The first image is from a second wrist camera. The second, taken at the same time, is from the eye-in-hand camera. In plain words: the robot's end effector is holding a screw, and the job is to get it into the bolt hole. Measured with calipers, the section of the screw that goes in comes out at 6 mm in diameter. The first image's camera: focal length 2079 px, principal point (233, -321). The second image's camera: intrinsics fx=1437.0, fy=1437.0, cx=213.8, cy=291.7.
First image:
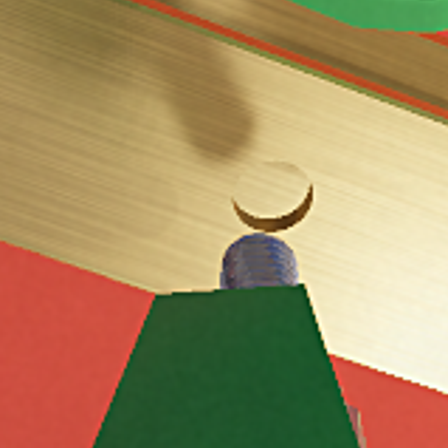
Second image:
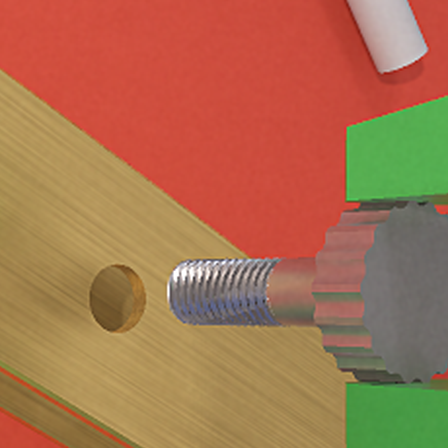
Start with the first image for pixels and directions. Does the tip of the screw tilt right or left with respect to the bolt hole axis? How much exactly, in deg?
Right, 6°
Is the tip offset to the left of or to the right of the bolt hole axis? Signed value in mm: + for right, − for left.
-2
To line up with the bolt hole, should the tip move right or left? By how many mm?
Right, 2 mm
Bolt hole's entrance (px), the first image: (272, 196)
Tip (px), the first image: (259, 264)
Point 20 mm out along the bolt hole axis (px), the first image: (303, 348)
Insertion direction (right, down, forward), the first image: [-0.09, -0.30, 0.95]
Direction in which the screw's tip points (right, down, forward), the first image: [0.01, -0.30, 0.95]
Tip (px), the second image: (188, 292)
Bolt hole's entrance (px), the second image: (118, 298)
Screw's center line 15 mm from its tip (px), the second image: (312, 292)
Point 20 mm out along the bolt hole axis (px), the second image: (255, 297)
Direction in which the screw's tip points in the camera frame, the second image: [-0.70, 0.00, 0.71]
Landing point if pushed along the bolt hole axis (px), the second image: (135, 292)
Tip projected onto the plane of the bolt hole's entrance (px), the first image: (248, 205)
